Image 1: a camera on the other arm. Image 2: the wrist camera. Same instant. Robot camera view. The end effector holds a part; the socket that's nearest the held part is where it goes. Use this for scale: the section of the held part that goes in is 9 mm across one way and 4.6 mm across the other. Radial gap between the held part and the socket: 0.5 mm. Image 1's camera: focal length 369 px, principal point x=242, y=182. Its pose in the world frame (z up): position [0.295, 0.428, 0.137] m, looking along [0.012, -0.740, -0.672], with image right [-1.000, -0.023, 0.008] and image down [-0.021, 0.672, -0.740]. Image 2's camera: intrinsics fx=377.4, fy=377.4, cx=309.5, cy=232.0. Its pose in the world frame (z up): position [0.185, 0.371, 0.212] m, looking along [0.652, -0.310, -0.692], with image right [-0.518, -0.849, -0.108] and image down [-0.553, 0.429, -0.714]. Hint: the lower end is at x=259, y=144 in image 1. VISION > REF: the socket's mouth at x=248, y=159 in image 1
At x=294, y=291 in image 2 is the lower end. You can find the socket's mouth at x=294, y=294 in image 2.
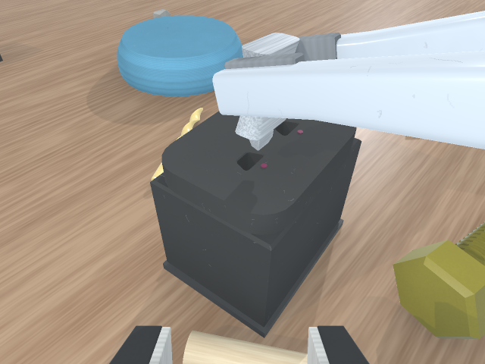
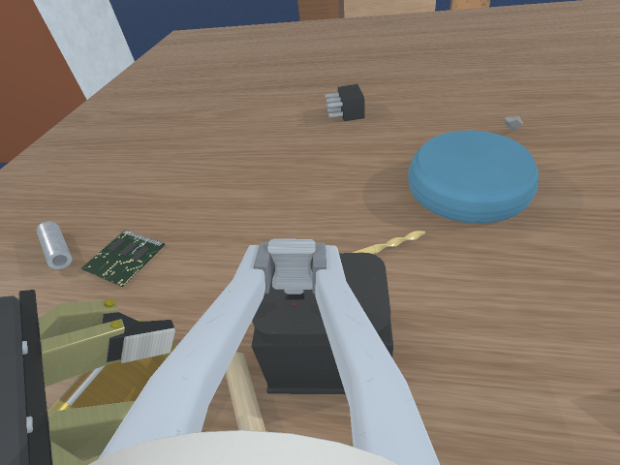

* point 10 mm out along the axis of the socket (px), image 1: x=249, y=134
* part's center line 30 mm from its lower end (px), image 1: x=271, y=48
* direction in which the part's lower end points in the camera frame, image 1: [-0.08, 0.79, 0.61]
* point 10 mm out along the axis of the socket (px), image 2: x=291, y=282
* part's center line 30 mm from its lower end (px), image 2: x=291, y=248
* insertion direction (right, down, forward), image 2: [0.11, 0.71, 0.69]
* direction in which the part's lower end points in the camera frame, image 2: [0.00, 0.71, 0.71]
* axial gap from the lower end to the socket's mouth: 6.9 mm
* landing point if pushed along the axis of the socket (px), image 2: x=296, y=299
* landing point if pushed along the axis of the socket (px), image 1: x=258, y=161
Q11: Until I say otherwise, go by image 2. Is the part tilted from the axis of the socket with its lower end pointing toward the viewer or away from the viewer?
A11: away
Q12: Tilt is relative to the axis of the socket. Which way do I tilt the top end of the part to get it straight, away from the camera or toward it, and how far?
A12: Away from the camera, 2 degrees
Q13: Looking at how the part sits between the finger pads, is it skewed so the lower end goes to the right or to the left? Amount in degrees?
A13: 0 degrees
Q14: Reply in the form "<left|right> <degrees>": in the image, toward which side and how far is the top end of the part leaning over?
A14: right 6
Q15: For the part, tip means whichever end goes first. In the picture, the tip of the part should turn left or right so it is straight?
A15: right
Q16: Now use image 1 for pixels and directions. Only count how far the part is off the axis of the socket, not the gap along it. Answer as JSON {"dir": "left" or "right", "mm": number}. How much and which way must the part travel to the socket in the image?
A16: {"dir": "left", "mm": 3.2}
